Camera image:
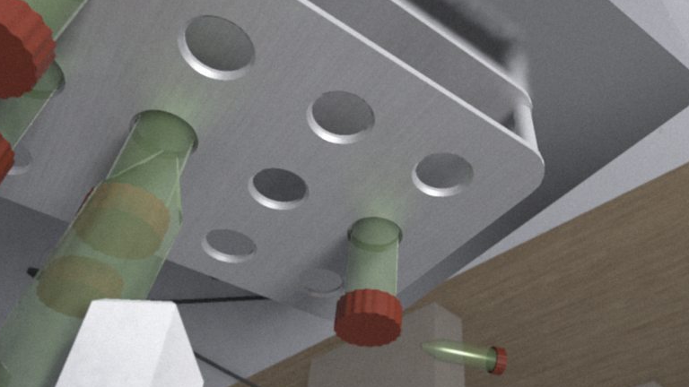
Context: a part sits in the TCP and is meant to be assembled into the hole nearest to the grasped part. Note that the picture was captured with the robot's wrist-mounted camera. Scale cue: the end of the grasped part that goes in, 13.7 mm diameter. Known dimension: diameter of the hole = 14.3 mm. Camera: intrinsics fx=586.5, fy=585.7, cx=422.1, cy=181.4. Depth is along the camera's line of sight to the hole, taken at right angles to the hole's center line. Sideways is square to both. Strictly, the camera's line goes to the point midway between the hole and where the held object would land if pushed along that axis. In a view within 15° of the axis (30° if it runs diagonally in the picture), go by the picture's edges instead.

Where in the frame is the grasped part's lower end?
(167,157)

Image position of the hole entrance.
(217,49)

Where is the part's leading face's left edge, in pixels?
(158,153)

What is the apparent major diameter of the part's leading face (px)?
21 px

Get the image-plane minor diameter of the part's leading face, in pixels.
13 px

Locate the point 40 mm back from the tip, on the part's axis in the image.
(44,371)

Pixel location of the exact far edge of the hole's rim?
(206,72)

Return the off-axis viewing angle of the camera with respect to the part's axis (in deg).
48°

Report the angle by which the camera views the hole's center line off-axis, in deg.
37°

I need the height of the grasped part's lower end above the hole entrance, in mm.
34 mm

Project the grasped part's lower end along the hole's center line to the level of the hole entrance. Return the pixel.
(216,48)

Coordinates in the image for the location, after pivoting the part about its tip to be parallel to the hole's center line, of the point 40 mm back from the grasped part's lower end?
(69,377)
